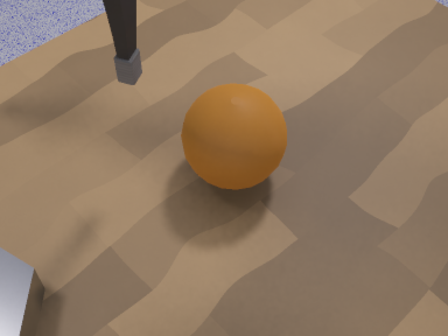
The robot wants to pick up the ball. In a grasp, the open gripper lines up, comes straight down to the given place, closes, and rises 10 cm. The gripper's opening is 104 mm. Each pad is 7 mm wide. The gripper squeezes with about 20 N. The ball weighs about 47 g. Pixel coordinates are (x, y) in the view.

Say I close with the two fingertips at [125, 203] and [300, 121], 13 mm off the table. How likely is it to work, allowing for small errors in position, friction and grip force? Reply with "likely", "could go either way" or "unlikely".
likely
